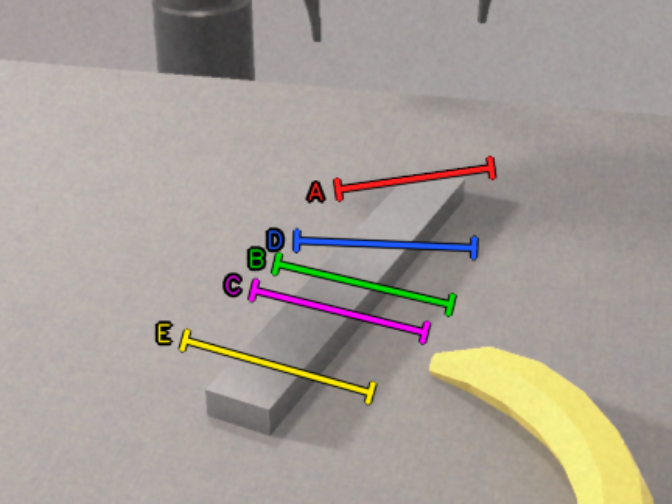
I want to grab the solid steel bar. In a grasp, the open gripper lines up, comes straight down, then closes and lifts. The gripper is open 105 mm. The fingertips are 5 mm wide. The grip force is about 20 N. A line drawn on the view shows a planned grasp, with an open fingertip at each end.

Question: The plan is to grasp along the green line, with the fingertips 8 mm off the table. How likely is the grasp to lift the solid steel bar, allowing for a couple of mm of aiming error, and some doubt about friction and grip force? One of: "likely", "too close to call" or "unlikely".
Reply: likely
